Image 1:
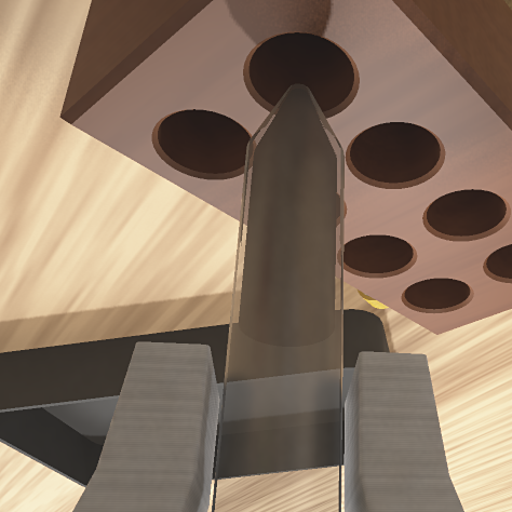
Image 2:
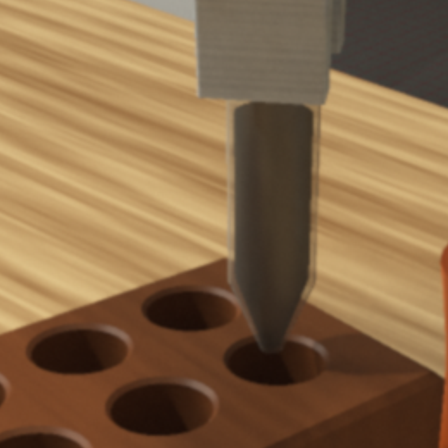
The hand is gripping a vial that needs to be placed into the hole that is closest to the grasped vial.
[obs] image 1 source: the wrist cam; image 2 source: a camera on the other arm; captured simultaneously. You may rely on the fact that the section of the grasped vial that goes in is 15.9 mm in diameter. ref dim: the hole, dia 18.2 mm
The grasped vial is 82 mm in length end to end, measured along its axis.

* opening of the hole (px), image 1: [301, 80]
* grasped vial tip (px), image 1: [299, 92]
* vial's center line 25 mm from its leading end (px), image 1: [293, 210]
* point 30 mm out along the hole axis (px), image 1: [294, 222]
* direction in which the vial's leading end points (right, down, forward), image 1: [-0.02, -0.88, 0.47]
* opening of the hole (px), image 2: [276, 358]
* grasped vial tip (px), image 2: [271, 348]
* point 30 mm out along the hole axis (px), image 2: [278, 209]
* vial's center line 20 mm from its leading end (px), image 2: [272, 250]
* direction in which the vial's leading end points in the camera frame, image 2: [-0.03, 0.84, 0.53]
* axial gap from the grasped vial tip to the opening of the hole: 2 mm
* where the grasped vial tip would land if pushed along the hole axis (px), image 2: [271, 357]
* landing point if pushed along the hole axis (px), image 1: [299, 84]

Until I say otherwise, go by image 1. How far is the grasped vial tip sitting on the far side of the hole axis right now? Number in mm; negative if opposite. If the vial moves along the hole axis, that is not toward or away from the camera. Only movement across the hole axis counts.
1

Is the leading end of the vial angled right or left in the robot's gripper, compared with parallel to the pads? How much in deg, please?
0°

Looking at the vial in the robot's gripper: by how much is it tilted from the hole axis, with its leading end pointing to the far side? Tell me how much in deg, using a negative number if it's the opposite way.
0

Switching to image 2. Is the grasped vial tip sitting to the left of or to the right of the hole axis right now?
left

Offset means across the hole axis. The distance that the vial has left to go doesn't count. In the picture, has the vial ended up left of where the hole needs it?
Yes

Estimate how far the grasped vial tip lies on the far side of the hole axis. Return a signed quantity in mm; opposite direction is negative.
0
